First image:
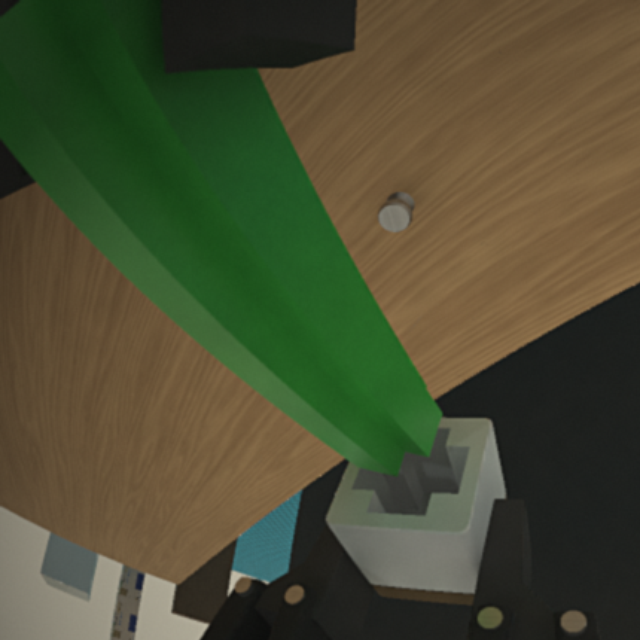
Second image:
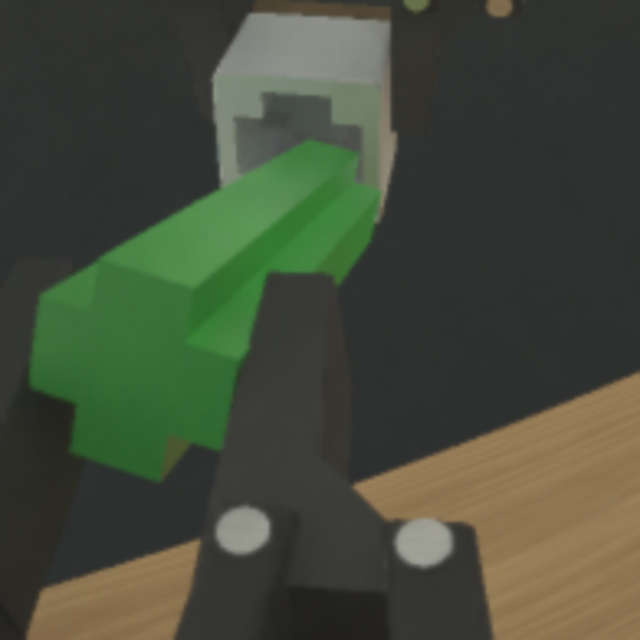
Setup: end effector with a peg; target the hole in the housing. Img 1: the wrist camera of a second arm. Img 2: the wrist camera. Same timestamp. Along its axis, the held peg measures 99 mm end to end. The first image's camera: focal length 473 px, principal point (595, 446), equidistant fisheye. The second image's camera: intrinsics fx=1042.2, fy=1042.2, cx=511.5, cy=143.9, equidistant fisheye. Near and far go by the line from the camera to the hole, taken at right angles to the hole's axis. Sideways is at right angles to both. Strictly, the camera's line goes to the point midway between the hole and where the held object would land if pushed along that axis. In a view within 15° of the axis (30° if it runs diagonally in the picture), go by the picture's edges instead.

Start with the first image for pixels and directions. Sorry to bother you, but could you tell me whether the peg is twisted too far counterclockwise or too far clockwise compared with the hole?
Clockwise

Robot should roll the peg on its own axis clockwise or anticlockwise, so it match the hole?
anticlockwise

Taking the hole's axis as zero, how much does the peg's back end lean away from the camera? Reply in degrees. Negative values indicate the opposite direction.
-22.4

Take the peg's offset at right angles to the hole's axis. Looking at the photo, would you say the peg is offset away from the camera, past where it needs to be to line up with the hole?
Yes

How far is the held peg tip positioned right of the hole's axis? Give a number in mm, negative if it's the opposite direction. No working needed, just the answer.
-0.5

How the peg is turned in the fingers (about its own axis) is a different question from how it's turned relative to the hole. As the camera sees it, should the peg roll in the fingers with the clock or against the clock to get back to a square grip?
against the clock
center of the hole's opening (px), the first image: (410, 467)
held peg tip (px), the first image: (392, 425)
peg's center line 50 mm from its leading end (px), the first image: (274, 290)
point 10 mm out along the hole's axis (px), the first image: (397, 434)
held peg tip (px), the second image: (321, 200)
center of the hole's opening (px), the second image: (298, 150)
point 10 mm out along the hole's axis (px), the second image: (287, 180)
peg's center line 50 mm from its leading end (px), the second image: (253, 261)
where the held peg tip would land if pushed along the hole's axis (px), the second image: (326, 186)
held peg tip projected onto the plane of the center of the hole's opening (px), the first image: (398, 441)
